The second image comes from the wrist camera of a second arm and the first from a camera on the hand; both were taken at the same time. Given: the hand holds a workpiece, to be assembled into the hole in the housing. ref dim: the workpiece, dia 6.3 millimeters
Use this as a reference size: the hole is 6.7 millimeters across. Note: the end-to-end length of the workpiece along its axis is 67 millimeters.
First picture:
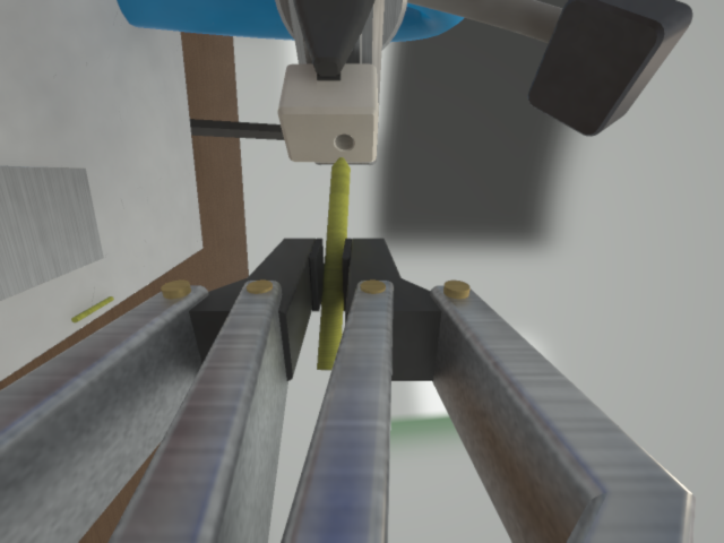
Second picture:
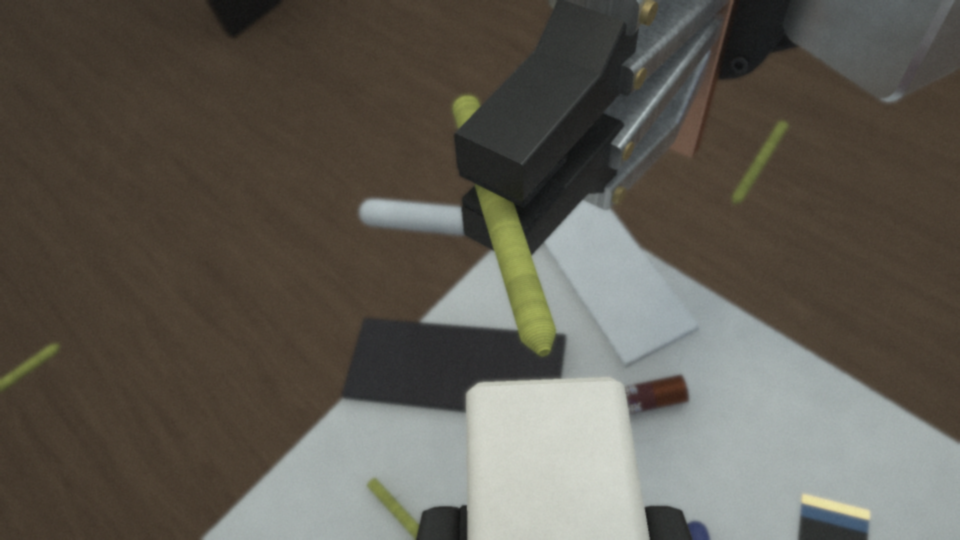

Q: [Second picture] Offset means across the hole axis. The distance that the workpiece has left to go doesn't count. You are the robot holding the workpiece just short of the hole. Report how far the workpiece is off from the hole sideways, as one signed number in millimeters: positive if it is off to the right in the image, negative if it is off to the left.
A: +2 mm
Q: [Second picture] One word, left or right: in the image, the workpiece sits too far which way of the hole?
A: right
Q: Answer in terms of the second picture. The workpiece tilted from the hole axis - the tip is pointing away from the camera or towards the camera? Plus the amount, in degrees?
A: towards, 1°
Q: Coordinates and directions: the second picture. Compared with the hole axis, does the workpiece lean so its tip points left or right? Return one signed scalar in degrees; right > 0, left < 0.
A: 11
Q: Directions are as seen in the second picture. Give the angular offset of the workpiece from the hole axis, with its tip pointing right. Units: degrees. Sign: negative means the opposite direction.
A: 11
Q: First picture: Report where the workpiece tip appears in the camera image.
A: [341, 159]
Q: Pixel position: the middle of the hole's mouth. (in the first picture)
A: [344, 143]
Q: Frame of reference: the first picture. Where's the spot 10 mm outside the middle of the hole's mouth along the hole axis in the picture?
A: [343, 163]
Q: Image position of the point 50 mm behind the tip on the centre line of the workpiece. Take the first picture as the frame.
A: [332, 306]
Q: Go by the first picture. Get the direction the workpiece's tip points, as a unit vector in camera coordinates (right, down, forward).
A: [0.03, -0.95, 0.31]
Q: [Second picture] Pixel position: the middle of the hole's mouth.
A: [533, 411]
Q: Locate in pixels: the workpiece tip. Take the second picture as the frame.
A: [544, 352]
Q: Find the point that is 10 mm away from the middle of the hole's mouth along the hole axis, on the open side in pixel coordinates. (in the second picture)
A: [529, 355]
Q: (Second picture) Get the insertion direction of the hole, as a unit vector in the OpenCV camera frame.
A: [0.02, 0.80, -0.61]
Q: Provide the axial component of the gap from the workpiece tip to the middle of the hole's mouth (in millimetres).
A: 11 mm
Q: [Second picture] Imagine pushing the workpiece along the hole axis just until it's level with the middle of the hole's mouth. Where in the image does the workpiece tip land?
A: [549, 412]
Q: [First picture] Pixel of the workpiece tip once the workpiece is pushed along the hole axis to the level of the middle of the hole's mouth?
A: [342, 137]
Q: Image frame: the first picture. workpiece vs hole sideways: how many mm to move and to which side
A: 1 mm, right
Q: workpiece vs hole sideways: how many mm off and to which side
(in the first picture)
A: 1 mm, left
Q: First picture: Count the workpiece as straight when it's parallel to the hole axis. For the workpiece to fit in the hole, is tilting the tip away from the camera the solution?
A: Yes
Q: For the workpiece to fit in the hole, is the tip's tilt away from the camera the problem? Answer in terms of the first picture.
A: No
